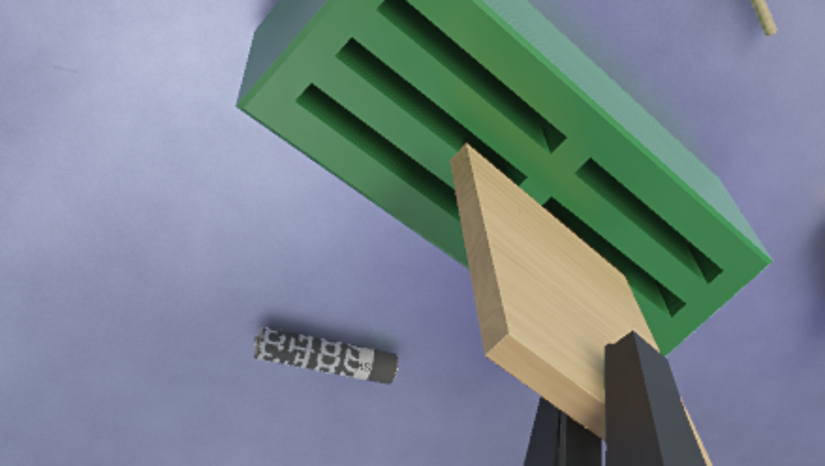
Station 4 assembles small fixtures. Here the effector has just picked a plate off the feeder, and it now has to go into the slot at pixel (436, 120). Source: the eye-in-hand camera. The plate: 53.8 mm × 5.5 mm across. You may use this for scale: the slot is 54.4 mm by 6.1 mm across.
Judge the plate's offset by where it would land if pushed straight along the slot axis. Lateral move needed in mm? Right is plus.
-19 mm

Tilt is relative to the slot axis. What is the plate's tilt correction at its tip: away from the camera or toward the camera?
The tip needs 5° toward the camera.

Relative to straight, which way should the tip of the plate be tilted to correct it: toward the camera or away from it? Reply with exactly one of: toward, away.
toward

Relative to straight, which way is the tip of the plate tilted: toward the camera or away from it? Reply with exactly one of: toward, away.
away

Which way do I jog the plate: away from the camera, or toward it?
toward

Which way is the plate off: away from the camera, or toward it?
away

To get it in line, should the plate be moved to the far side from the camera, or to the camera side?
To the camera side, 26 mm.
